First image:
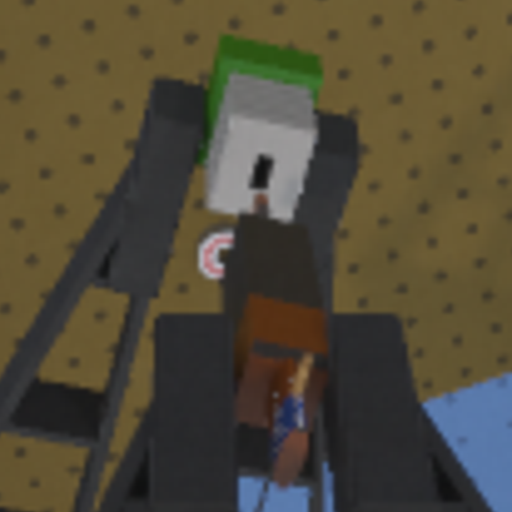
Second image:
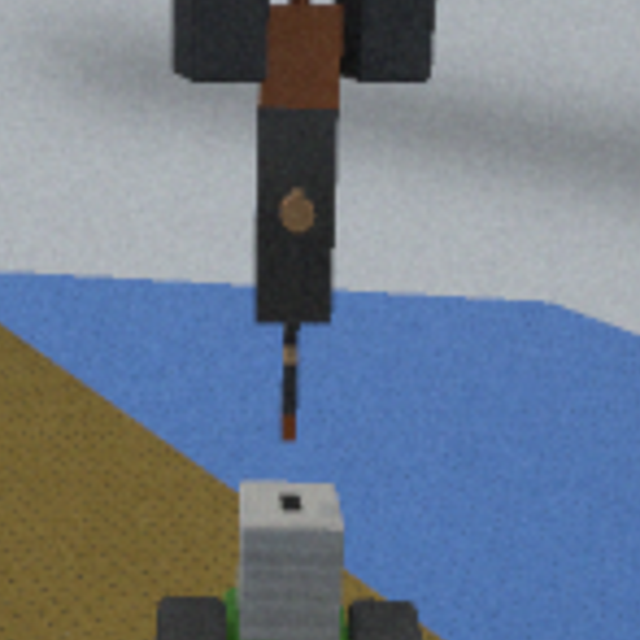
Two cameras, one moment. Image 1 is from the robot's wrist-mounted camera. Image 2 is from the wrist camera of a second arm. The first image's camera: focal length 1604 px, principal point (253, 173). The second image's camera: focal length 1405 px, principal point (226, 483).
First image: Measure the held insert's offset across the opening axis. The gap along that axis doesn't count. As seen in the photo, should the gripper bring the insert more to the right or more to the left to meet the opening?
It should bring it more to the right.
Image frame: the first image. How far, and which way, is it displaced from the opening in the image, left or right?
1 mm left
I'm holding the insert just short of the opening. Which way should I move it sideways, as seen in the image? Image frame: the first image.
Right.
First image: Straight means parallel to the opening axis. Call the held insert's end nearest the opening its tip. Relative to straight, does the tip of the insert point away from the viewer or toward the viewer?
away
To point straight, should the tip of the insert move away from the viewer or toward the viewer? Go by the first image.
toward
